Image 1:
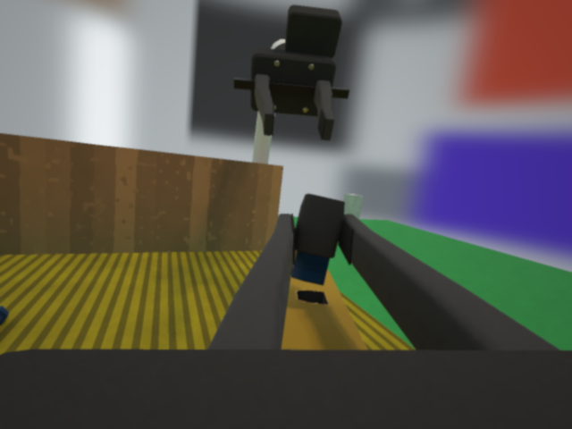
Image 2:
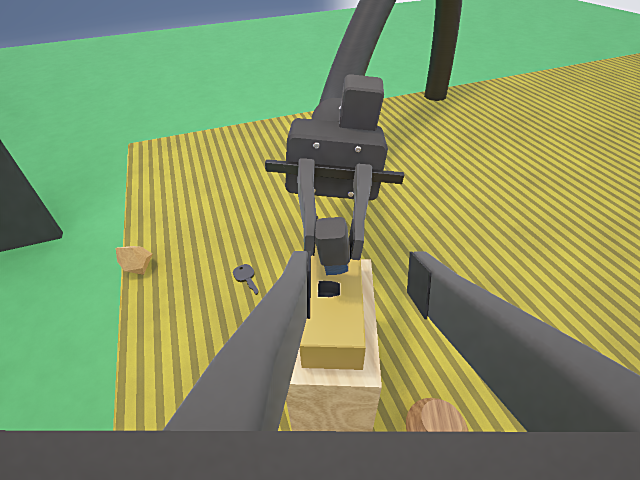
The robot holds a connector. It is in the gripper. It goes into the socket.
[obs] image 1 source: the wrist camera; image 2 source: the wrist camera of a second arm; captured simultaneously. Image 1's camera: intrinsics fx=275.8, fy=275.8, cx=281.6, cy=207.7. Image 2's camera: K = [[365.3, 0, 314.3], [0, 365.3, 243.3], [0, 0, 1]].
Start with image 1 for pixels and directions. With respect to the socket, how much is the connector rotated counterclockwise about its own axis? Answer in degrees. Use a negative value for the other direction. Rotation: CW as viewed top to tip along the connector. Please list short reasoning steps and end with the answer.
Across its tip, its midline runs from (290, 274) to (320, 281)
Matched to the socket, that would run from (290, 274) to (320, 281)
So it's rolled about 0°
=> 0

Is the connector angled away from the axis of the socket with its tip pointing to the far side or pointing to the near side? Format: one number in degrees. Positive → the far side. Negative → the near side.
-8

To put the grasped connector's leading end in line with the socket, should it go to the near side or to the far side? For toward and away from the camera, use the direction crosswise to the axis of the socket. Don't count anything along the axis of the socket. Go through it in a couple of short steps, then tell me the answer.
Image 1: tip at (305, 278), socket at (311, 296)
Image 2: tip at (337, 266), socket at (329, 288)
Let g be the gap along the axis, d the offset away from image 1's camera, and s the offset to the right in image 1
s ≈ -4.0 mm
In image 1 it looks 7.8 mm out along the axis: 0.91 g + 0.42 d + 0.01 s = 7.8
In image 2 it looks 15.2 mm out along the axis: 0.63 g - 0.76 d + 0.14 s = 15.2
Solving: g = 13.2 mm, d = -9.8 mm
=> Far side
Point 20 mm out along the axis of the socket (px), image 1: (316, 259)
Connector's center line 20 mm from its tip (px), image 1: (315, 237)
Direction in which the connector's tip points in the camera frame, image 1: [-0.22, 0.97, 0.01]
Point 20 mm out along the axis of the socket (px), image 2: (328, 269)
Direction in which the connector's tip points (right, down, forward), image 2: [0.15, 0.63, 0.76]
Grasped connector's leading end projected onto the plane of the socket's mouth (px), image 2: (337, 279)
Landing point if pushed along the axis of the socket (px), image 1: (302, 304)
